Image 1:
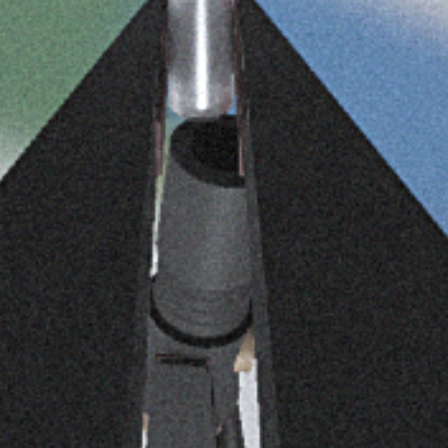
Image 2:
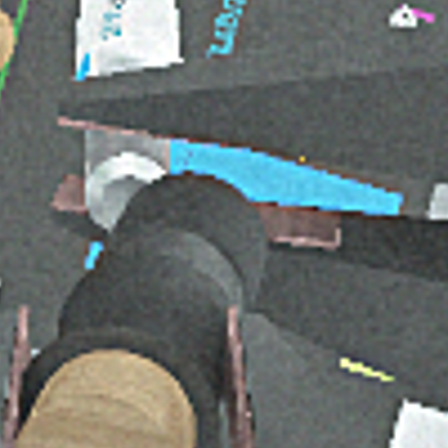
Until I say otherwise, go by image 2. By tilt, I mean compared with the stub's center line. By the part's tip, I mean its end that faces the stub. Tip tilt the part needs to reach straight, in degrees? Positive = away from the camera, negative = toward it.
-9°
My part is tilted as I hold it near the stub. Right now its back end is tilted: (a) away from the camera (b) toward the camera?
b
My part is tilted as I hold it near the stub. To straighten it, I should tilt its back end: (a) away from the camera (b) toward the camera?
a
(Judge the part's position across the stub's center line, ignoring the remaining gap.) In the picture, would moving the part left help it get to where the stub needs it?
Yes
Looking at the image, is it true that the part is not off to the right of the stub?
No
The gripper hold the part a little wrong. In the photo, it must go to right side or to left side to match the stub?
Left side
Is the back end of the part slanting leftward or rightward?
It slants leftward.
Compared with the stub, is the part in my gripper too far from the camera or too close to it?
It's too far from the camera.
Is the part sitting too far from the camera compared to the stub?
Yes
